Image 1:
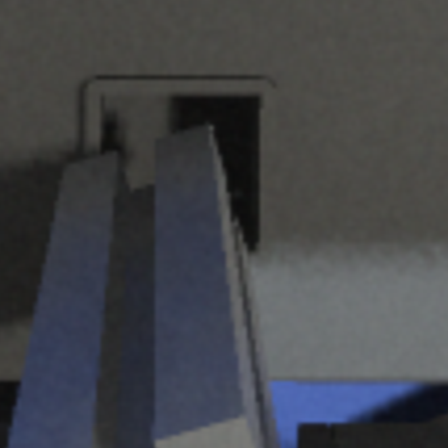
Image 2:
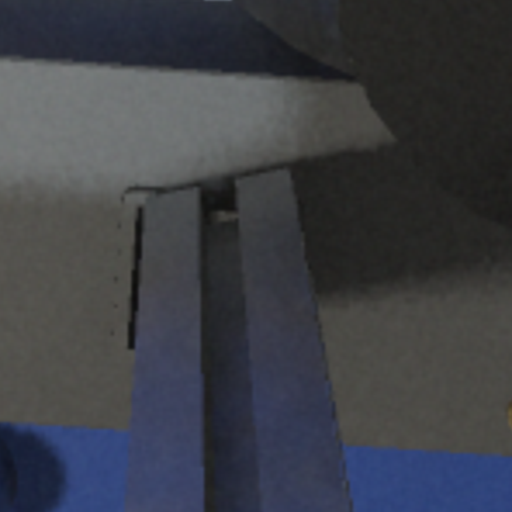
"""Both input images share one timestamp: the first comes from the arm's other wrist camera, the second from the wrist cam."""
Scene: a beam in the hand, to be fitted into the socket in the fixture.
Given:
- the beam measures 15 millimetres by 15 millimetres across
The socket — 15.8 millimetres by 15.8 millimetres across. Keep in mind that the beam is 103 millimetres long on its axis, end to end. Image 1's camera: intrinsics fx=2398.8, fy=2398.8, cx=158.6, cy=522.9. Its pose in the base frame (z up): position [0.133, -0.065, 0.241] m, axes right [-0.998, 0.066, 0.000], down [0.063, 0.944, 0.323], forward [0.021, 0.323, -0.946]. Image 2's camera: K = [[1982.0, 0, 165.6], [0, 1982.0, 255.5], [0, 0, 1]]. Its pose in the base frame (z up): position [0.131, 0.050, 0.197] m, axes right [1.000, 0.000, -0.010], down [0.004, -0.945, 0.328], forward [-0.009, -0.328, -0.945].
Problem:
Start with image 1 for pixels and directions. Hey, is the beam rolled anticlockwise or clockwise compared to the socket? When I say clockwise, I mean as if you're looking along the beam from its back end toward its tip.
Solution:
anticlockwise
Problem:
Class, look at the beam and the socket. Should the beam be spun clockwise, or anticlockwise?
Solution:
clockwise
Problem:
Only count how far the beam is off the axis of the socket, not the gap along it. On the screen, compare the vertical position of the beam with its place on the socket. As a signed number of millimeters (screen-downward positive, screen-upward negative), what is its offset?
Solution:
+4.0 mm
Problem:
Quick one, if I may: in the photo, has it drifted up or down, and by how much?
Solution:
Down, 4.0 mm
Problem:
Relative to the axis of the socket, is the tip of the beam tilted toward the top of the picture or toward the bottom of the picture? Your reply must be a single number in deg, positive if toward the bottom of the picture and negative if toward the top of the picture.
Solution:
0.0
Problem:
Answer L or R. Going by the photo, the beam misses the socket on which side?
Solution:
L
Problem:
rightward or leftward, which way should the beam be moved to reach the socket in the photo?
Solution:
rightward
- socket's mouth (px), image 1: (180, 174)
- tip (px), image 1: (158, 216)
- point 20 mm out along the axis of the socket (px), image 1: (182, 214)
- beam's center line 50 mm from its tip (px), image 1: (158, 341)
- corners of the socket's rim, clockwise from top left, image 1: (100, 94), (260, 95), (258, 252), (101, 252)
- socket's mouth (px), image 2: (207, 283)
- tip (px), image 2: (231, 250)
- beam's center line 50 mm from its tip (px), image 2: (245, 455)
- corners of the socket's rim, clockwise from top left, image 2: (136, 205), (290, 216), (276, 358), (127, 348)
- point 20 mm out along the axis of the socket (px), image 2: (209, 355)
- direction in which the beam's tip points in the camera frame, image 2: [0.01, -0.33, 0.94]
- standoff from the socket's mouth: 0.8 mm
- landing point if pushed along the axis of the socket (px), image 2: (231, 248)
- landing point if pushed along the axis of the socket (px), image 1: (158, 214)
